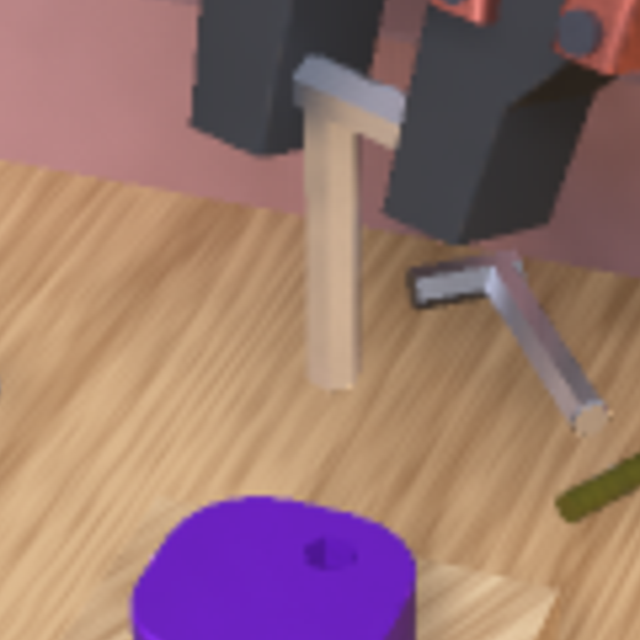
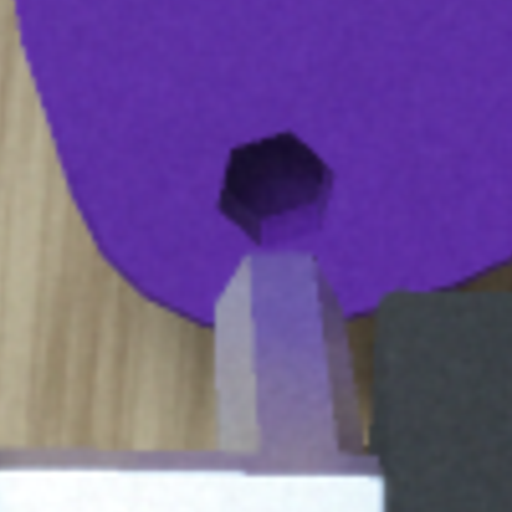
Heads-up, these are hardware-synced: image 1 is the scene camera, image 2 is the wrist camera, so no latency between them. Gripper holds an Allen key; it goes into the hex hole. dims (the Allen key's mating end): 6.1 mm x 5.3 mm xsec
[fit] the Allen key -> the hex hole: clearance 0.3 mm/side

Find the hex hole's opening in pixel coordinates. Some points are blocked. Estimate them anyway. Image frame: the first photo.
[330, 553]

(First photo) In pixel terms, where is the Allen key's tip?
[333, 378]

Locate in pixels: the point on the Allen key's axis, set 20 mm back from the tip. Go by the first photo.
[332, 225]

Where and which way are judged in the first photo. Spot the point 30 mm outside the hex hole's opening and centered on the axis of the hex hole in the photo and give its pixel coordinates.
[328, 339]

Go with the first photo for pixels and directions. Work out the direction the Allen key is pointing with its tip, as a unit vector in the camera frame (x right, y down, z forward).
[-0.05, 0.71, 0.70]

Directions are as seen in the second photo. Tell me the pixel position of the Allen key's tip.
[279, 304]

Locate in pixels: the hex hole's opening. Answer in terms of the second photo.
[276, 190]

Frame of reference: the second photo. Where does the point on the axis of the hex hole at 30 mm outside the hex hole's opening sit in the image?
[291, 324]

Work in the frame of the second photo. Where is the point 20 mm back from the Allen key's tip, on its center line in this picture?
[288, 415]

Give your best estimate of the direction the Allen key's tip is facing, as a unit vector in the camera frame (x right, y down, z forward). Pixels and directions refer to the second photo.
[0.02, -0.29, 0.96]

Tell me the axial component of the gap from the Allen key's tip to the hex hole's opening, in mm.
25

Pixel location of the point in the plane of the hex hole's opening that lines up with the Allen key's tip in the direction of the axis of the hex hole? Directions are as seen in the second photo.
[268, 196]

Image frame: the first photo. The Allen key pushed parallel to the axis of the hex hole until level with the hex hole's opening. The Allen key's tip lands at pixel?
[335, 553]

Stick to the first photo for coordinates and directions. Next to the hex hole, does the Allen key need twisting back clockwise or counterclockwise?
counterclockwise

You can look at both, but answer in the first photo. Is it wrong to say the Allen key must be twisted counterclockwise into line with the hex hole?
No

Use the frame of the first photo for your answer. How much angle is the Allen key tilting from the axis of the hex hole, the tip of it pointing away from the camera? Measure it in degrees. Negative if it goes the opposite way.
0

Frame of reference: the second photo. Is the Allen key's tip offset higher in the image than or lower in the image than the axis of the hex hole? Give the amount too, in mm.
0 mm
